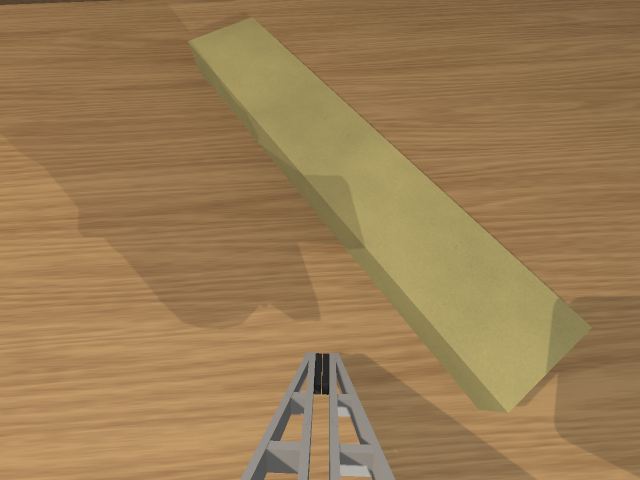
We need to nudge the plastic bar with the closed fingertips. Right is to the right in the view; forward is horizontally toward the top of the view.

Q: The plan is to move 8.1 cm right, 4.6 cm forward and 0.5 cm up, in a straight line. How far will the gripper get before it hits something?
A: About 3.1 cm
